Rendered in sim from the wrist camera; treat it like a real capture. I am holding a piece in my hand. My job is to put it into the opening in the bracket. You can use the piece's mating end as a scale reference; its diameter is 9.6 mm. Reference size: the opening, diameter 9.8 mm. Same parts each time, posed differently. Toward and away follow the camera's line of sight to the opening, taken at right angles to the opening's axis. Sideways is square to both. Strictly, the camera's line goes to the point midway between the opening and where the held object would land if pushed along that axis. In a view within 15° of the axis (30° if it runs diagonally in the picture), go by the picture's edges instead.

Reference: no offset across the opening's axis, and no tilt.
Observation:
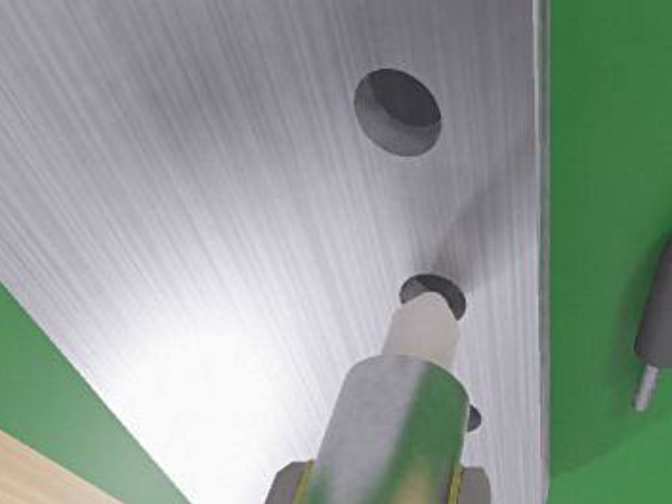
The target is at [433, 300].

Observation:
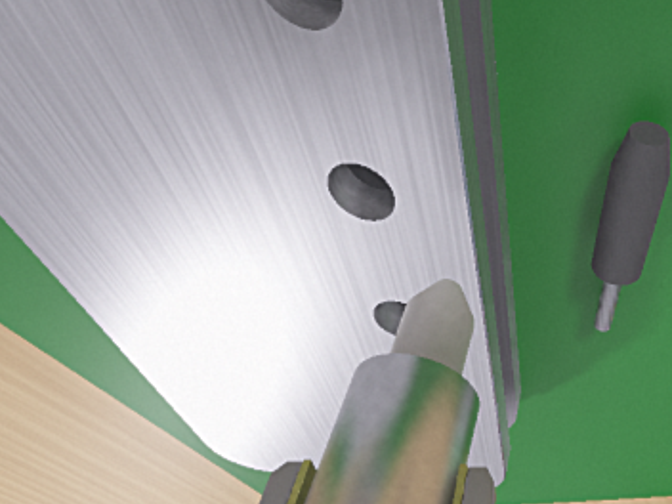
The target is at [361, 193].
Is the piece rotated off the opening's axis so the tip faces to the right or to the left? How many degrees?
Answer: 0 deg
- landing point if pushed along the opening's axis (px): [465, 234]

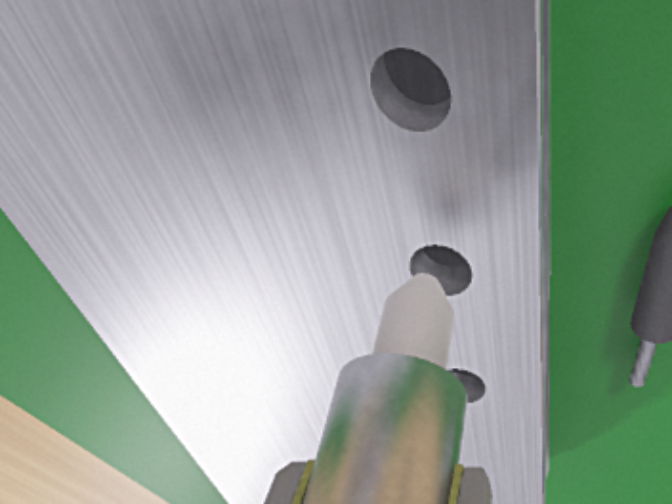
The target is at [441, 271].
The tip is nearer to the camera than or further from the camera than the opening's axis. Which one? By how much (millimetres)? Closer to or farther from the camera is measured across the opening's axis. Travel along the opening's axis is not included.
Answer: nearer, 4.3 mm
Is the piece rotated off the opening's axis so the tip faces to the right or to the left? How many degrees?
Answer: left, 3 deg
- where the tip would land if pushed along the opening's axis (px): [436, 246]

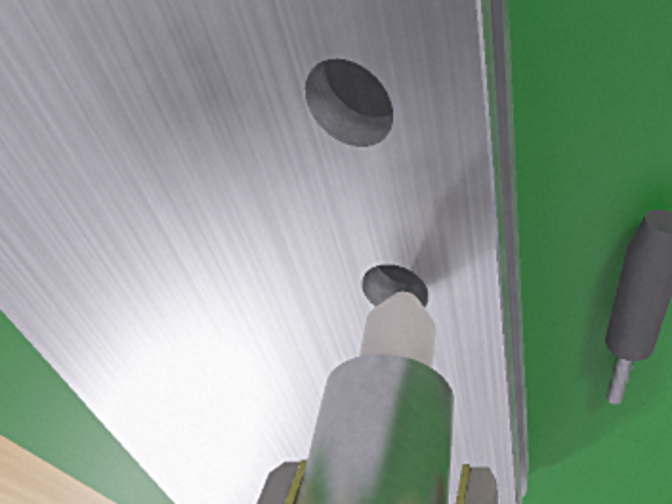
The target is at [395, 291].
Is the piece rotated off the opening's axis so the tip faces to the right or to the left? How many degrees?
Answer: left, 5 deg
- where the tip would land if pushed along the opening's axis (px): [408, 292]

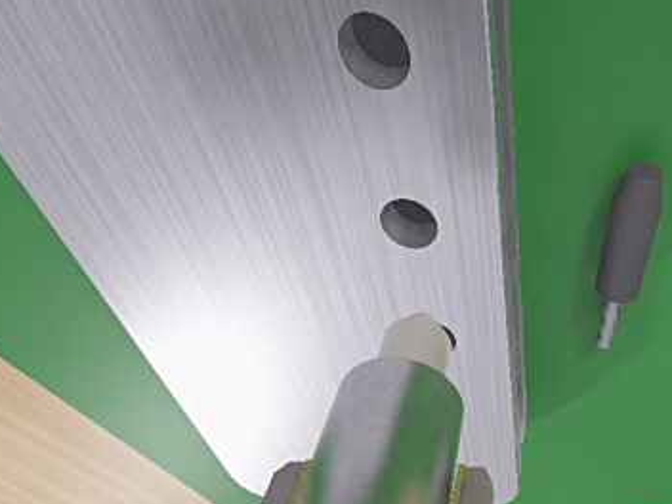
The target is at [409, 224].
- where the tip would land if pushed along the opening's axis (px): [446, 236]

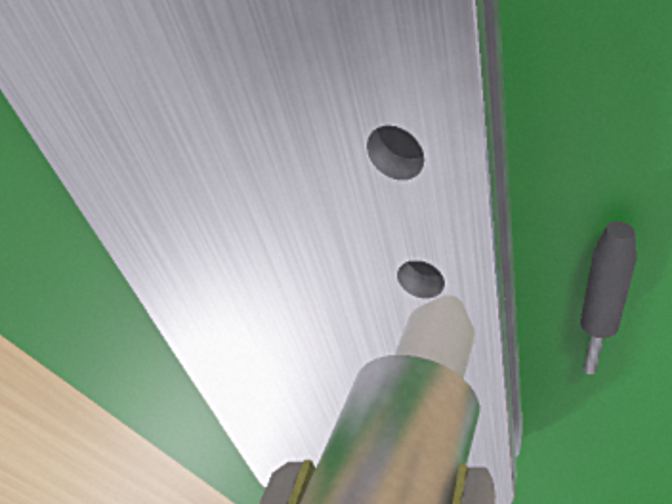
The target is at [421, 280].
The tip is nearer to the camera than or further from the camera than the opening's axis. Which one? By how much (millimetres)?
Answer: nearer, 24.8 mm
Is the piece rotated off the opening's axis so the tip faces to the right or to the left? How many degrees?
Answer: right, 3 deg
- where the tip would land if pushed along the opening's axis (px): [479, 189]
